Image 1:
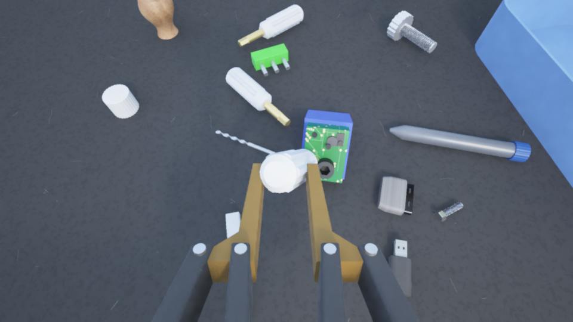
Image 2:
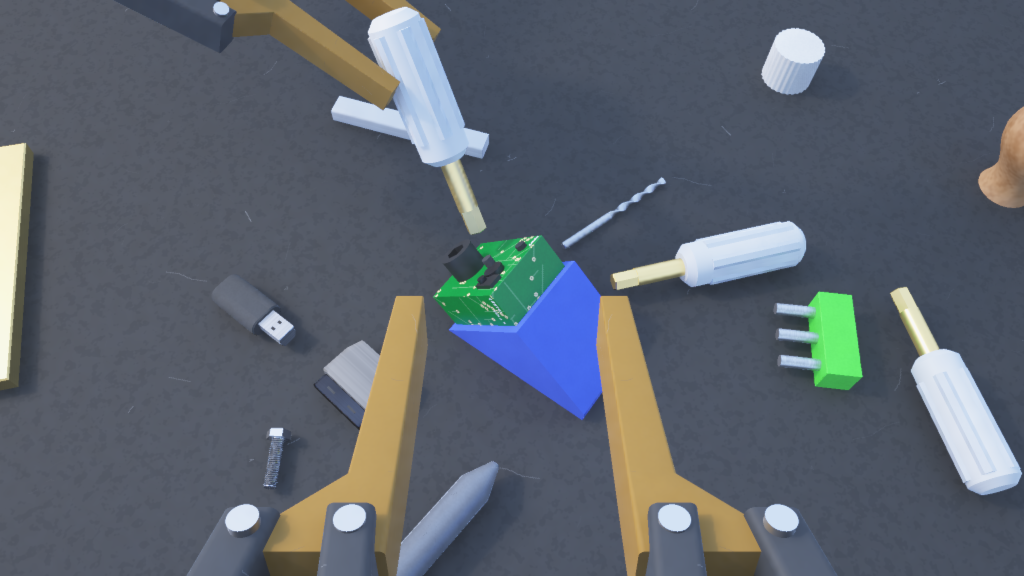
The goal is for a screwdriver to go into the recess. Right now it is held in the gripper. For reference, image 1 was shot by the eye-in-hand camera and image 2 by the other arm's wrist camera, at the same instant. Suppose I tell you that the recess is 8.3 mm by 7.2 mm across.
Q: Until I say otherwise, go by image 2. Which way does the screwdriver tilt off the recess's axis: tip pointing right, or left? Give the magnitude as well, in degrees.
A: Left, 15°
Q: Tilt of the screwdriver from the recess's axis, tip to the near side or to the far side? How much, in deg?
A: Far side, 6°
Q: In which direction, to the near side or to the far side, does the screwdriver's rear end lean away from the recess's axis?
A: Near side
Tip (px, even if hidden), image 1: (314, 159)
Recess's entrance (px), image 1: (324, 170)
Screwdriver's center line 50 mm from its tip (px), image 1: (296, 166)
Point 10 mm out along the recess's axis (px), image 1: (324, 175)
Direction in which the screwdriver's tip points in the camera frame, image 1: [0.30, -0.09, 0.95]
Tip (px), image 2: (477, 230)
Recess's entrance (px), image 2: (455, 251)
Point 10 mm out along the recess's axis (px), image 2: (440, 232)
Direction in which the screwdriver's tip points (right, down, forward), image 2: [0.33, 0.83, 0.45]
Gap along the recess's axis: 2.2 mm
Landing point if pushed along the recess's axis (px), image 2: (480, 234)
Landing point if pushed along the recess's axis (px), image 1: (314, 158)
